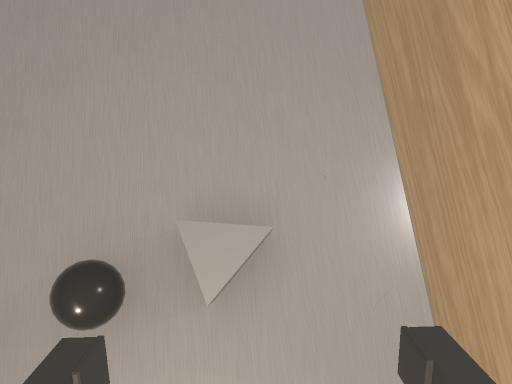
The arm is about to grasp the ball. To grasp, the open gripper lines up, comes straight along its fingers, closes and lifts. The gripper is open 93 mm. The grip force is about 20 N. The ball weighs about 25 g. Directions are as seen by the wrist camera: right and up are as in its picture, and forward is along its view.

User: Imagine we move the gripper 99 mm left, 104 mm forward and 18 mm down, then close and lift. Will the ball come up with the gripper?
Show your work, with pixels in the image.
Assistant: Open fingertips: (22, 305) and (171, 300)
Their height above the table: 21 mm
Way in: clear.
The fingers overlap it by 19 mm from their tips.
Width at the pads: 41 mm
Once gripped, the pads press on it about 10° from head-on.
Weight: about 25 g
Center of mass: (89, 293)
The pads can hold that.
Answer: Yes.
